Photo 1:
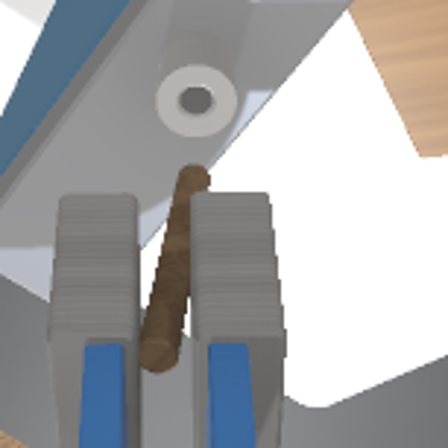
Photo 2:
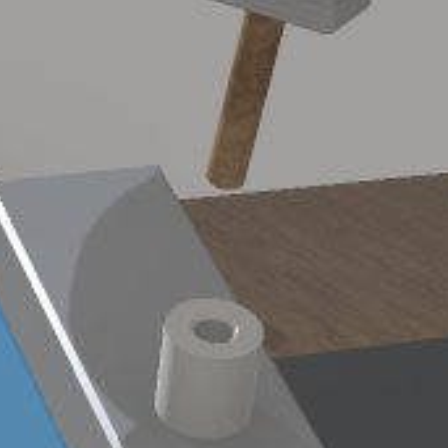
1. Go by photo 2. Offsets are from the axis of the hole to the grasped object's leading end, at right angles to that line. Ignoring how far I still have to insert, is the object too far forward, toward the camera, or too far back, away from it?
It's too far back.

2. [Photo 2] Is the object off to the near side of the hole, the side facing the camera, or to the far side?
far

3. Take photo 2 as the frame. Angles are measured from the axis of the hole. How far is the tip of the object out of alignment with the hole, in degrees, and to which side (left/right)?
5 degrees, left

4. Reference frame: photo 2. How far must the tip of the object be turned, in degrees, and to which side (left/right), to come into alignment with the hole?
5 degrees, right

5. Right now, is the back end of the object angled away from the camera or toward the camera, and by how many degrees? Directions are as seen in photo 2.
Away from the camera, 2 degrees

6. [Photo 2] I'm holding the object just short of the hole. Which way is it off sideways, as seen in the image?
Left.

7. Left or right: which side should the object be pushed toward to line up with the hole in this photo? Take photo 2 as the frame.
right

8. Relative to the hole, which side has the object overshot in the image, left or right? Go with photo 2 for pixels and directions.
Left
